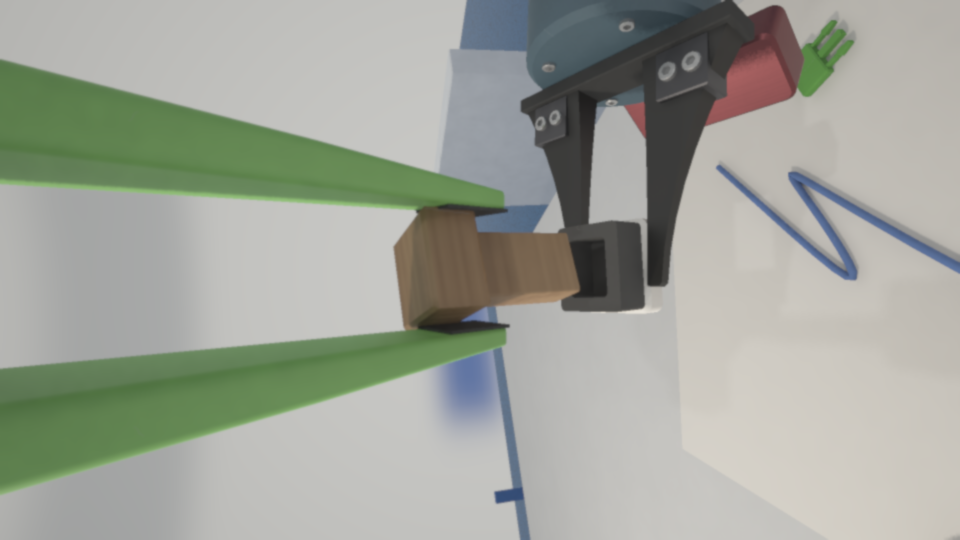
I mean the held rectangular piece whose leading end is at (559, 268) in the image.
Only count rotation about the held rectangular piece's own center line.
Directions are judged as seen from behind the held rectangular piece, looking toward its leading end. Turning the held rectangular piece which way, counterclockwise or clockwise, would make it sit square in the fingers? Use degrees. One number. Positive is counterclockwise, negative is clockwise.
-18
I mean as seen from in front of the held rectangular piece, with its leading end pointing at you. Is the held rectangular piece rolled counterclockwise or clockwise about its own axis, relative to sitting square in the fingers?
clockwise
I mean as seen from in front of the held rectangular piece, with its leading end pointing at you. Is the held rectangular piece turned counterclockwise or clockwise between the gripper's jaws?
clockwise
